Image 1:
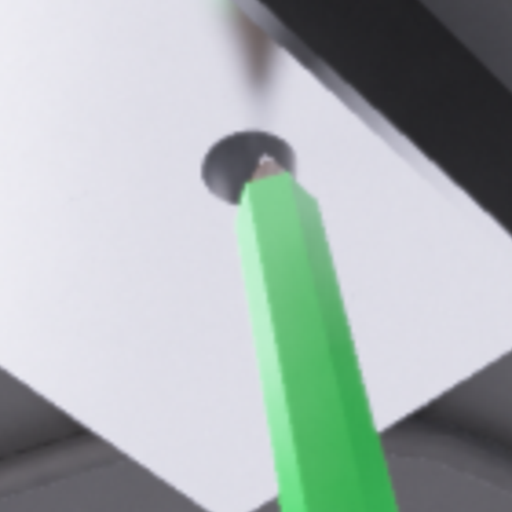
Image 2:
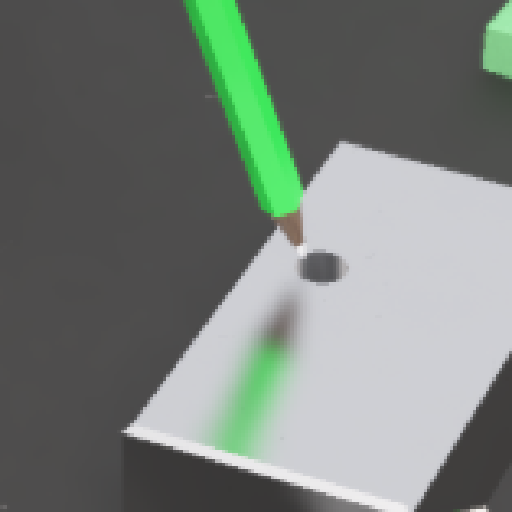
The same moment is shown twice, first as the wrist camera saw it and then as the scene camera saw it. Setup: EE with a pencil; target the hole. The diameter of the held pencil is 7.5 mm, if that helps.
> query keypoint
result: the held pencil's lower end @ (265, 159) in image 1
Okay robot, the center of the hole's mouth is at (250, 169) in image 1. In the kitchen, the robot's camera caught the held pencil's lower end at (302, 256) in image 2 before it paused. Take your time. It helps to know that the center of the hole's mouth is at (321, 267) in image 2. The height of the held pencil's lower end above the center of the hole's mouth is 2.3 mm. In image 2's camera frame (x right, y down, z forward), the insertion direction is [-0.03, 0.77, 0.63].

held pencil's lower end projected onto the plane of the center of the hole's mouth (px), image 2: (302, 267)

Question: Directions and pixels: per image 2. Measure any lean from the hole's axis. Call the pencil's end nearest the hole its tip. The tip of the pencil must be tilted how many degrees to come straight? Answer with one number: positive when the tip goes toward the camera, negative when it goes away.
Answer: +9°

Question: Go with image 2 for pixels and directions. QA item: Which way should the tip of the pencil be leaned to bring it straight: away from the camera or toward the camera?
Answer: The tip should be leaned 9° toward the camera.
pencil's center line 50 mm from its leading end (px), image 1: (316, 401)

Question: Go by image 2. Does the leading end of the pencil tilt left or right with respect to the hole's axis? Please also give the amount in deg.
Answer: right, 17 degrees

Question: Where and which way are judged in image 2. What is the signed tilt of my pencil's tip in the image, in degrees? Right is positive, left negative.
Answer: 17°
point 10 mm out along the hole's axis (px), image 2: (324, 218)
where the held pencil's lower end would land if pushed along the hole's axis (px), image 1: (263, 143)
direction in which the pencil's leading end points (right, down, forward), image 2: [0.27, 0.65, 0.71]
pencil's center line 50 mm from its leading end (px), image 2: (221, 34)

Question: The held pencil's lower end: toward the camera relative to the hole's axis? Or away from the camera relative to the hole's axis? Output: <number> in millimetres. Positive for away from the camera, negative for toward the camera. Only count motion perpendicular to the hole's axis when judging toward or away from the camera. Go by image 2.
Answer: -0.3
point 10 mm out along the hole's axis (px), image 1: (256, 240)

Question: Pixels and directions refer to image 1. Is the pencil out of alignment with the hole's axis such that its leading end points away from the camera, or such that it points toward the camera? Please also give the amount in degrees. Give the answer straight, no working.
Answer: away, 19 degrees

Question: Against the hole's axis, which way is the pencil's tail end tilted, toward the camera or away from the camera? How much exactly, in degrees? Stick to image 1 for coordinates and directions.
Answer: toward, 19 degrees
